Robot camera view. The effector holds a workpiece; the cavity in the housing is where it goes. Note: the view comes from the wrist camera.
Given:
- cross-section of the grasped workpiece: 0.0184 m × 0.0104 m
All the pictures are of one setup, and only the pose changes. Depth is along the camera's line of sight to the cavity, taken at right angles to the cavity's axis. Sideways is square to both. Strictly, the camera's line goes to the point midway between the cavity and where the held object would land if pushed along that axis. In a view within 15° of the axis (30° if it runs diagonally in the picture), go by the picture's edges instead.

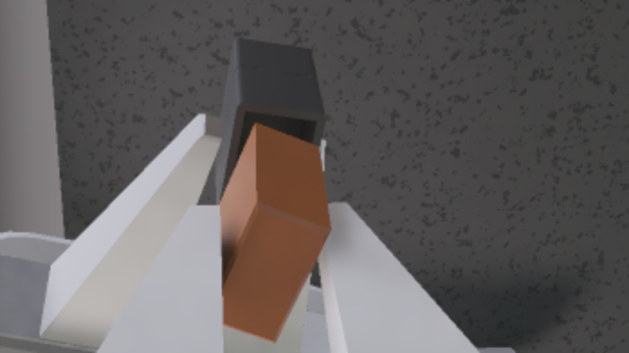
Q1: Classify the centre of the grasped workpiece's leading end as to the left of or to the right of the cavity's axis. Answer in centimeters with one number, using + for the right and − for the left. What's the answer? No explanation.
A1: -0.12

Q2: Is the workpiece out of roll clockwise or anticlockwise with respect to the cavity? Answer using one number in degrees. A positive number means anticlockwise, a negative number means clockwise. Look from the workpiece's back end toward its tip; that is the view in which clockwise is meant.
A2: -12.5

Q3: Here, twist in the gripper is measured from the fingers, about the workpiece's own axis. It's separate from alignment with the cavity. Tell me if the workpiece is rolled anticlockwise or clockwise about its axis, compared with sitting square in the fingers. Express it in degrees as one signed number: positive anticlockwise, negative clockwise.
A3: -22.6
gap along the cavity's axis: 0.83 cm

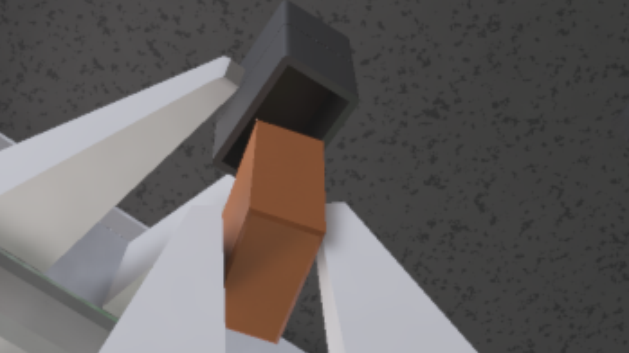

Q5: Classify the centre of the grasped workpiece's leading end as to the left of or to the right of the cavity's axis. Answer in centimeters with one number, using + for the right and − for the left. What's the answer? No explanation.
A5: -0.23

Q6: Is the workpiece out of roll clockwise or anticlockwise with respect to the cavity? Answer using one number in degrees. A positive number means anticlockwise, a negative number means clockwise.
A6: +13.5

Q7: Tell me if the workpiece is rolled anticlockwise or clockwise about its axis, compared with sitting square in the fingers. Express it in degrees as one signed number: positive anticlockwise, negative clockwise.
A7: -19.1
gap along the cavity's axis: 0.92 cm

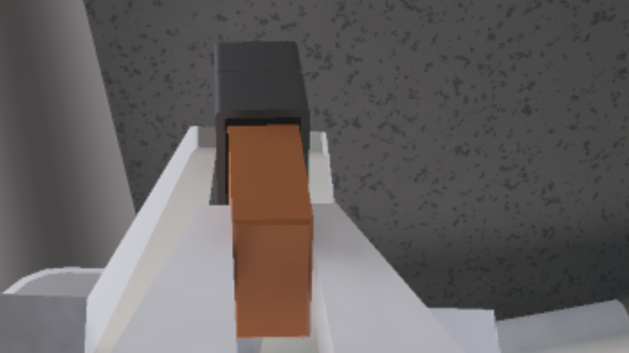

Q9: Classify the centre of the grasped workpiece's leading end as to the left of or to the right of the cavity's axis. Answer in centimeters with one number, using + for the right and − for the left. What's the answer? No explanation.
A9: 0.00

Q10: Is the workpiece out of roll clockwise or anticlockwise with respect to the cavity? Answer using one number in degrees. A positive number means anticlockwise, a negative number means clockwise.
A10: 0.0

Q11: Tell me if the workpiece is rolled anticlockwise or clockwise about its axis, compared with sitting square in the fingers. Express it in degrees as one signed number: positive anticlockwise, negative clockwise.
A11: 0.0
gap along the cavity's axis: 0.11 cm

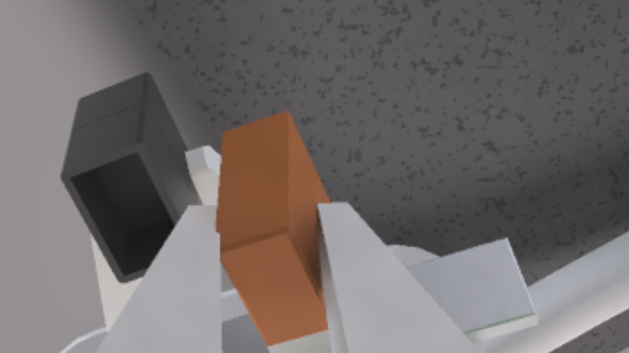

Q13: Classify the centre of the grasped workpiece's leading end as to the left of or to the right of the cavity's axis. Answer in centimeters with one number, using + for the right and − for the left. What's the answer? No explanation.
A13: +2.27

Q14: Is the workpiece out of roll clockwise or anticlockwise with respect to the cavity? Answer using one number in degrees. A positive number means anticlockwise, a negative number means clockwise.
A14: +0.4

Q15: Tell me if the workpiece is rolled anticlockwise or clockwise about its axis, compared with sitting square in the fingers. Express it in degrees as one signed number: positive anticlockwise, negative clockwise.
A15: +22.5
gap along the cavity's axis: 0.14 cm

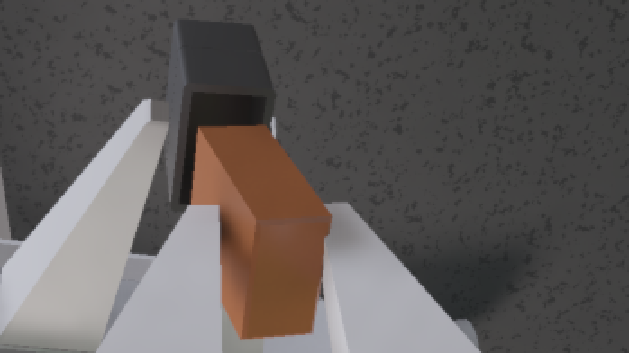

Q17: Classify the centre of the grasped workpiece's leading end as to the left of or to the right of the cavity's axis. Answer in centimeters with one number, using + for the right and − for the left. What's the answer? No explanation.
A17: -0.04

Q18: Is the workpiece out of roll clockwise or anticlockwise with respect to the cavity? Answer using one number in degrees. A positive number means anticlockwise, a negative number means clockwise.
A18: +1.1

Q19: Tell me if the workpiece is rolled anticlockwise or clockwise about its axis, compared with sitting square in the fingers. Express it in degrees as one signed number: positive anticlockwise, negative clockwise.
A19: -6.7
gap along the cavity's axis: 0.57 cm

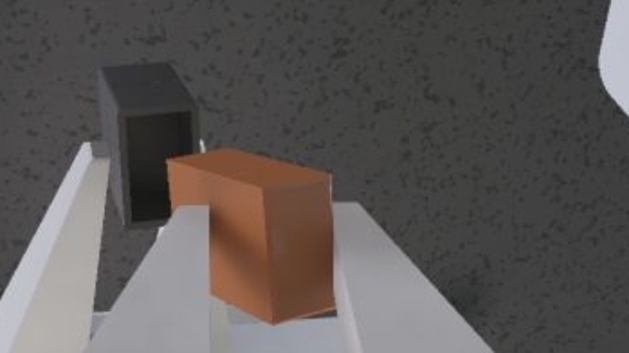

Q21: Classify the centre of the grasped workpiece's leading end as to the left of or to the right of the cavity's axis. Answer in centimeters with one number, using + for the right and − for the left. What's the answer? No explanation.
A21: +0.24

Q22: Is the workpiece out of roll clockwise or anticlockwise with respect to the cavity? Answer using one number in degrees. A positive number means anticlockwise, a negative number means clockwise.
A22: 0.0

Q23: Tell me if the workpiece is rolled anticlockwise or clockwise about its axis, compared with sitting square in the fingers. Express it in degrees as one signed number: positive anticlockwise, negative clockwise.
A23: +4.5
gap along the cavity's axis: 2.67 cm

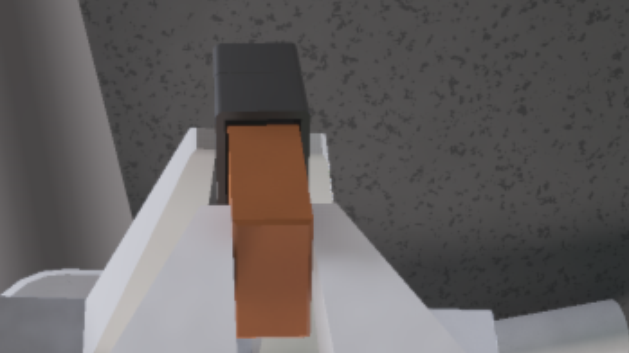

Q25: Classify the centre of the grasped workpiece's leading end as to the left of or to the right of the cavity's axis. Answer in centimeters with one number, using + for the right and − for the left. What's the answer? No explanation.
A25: 0.00

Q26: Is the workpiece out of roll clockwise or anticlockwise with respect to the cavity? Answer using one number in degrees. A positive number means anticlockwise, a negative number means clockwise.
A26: 0.0

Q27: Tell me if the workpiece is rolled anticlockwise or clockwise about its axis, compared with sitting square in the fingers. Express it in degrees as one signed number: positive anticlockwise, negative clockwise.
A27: 0.0
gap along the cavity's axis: 0.06 cm

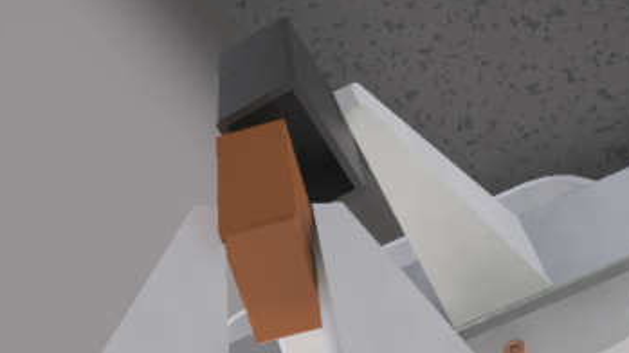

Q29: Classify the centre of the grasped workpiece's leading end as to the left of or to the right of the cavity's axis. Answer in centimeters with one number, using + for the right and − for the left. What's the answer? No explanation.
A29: -0.42

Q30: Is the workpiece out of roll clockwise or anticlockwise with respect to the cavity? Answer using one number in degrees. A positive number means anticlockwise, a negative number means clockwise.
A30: -15.3

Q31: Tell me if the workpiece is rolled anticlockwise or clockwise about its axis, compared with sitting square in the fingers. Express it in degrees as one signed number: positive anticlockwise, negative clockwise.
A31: +15.8
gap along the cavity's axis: 0.11 cm
